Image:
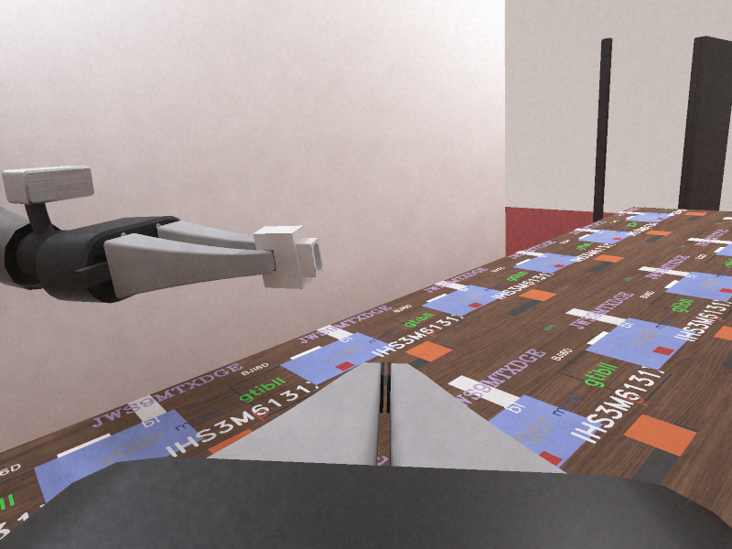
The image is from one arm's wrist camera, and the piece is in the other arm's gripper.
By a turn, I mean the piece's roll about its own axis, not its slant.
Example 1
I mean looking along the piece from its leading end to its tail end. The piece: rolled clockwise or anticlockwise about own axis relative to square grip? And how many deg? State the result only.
anticlockwise, 6.5 deg
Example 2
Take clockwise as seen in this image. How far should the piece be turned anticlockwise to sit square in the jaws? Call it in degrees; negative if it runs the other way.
-6.5
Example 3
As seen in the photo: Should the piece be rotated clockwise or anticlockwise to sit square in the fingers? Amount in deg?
clockwise, 6.5 deg
